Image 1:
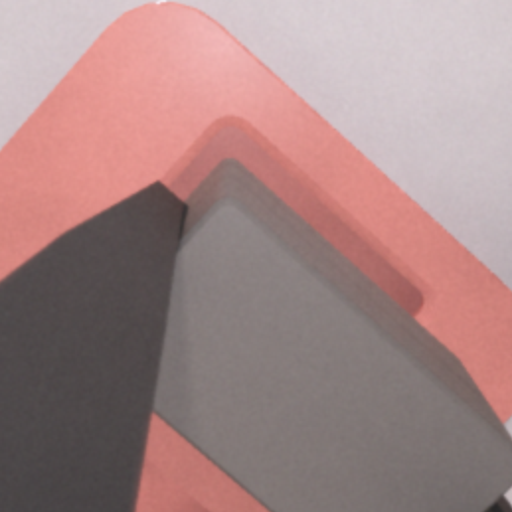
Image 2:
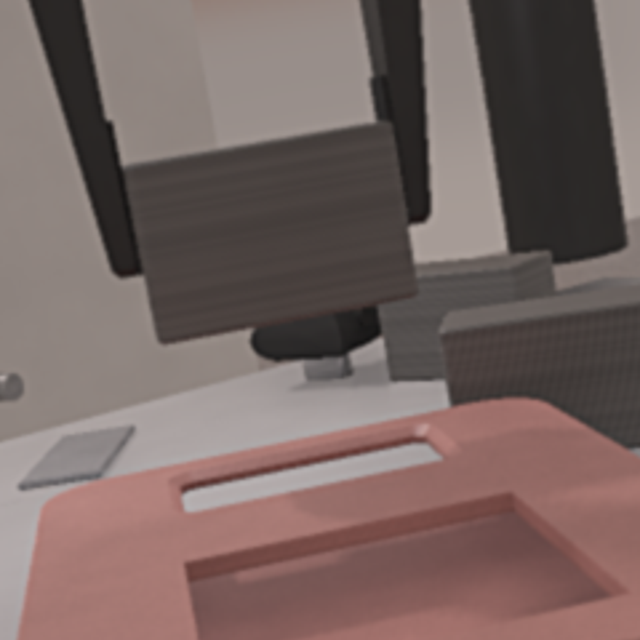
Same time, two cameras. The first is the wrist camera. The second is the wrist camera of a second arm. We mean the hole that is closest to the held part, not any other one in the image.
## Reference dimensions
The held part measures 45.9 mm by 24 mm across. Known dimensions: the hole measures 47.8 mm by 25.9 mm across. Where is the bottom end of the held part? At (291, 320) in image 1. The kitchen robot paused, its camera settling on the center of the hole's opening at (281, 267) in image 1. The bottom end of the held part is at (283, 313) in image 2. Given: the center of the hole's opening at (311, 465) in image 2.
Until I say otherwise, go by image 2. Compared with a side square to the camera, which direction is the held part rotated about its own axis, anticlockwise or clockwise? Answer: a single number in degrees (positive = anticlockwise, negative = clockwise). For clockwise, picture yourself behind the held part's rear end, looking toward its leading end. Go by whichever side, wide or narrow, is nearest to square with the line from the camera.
5.8
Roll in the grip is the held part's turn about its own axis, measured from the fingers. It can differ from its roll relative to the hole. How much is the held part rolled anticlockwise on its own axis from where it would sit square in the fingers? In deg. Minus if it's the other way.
0.0
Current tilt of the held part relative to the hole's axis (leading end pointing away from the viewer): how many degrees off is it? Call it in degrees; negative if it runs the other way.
0.0
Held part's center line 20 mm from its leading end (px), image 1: (301, 373)
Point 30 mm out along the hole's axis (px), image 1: (292, 323)
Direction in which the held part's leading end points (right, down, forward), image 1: [0.02, -0.16, 0.99]
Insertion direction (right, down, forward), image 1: [0.02, -0.16, 0.99]
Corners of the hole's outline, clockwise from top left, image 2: (177, 476), (422, 425), (454, 453), (185, 510)
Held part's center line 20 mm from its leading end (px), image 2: (263, 202)
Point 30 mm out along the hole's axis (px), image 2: (282, 304)
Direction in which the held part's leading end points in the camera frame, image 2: [0.16, 0.97, 0.19]
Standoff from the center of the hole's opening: 28 mm
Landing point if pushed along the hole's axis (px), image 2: (311, 465)
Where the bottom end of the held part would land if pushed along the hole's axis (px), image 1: (281, 267)
